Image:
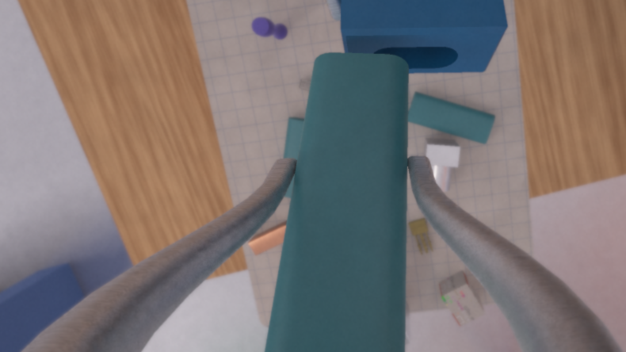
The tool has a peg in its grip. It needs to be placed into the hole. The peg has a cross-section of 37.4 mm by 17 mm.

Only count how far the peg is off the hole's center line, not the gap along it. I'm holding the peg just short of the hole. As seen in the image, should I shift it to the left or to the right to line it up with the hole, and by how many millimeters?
To the right, 21.9 mm
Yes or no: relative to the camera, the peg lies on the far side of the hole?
No
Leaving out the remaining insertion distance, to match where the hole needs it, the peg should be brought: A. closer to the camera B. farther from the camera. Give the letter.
B
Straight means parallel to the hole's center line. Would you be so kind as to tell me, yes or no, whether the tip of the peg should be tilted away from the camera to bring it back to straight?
No
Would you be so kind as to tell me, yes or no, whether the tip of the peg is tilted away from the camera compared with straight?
Yes
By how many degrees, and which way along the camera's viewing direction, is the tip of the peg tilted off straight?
8° away from the camera
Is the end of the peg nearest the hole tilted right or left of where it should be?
right
